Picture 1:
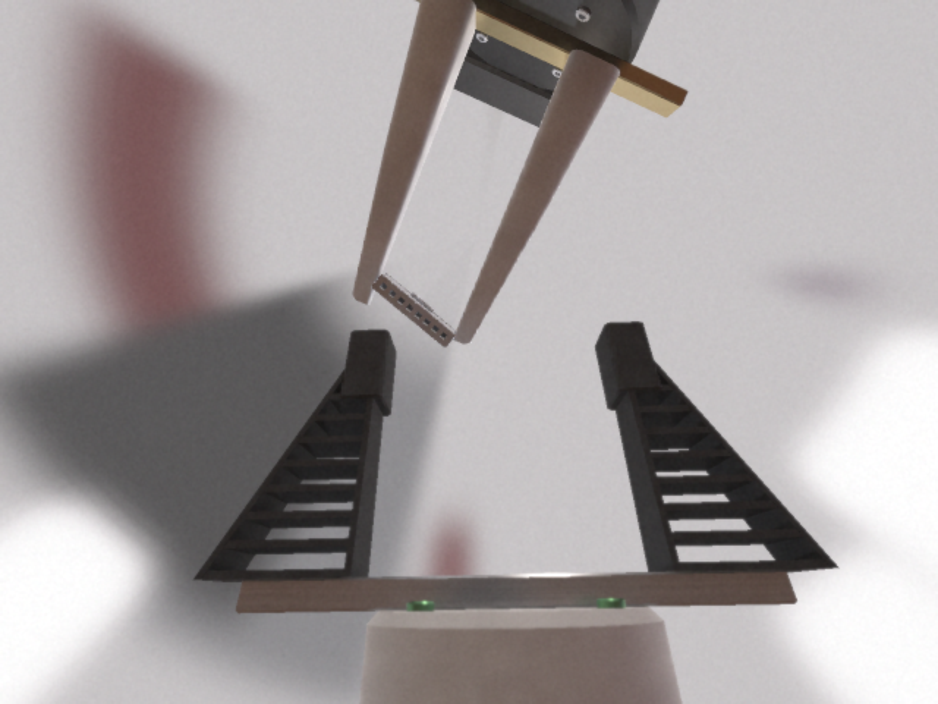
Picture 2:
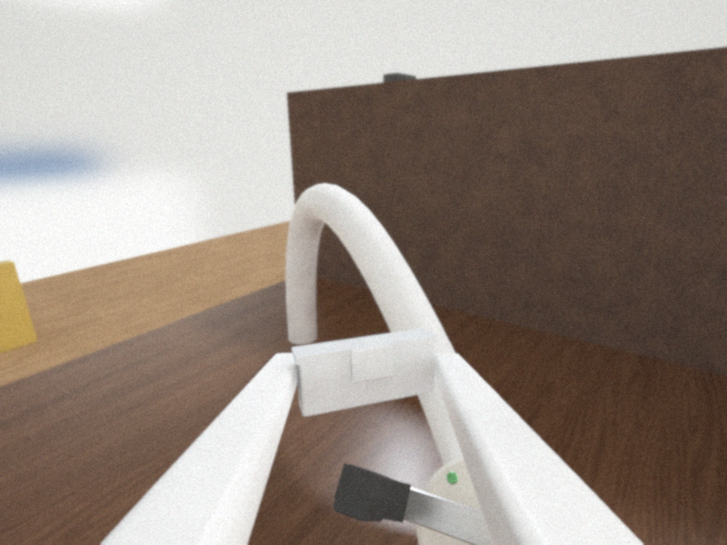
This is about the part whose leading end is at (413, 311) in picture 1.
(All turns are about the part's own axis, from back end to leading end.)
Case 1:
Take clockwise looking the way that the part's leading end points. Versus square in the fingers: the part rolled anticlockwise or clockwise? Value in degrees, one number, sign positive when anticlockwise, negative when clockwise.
17.7
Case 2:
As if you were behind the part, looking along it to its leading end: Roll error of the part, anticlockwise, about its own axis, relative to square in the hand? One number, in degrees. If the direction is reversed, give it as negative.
17.7
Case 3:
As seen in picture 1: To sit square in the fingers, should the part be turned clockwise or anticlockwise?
anticlockwise
